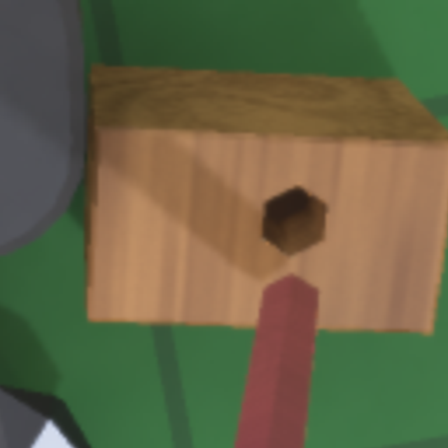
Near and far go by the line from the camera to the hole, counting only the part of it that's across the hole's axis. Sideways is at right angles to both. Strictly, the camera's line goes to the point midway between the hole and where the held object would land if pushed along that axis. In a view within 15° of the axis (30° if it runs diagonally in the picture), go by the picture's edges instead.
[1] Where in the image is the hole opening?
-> [294, 221]

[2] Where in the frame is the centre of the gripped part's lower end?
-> [290, 302]

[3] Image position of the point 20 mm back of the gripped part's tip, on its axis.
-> [281, 368]

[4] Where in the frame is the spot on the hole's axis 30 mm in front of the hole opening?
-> [329, 294]

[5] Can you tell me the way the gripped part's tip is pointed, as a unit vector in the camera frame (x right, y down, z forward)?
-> [0.14, -0.50, 0.85]

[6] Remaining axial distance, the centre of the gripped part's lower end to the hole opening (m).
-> 0.009 m

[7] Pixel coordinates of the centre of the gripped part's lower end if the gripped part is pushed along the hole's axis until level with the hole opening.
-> [282, 281]

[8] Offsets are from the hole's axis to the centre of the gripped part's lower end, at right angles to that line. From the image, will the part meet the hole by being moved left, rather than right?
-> No

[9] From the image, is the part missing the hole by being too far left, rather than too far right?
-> Yes

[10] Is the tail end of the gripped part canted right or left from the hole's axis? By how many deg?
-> 11.3° left

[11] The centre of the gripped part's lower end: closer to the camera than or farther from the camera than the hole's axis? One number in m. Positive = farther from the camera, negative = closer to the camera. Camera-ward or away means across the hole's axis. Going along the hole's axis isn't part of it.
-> 0.007

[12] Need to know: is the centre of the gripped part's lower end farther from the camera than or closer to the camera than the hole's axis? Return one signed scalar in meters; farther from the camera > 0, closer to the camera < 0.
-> 0.007
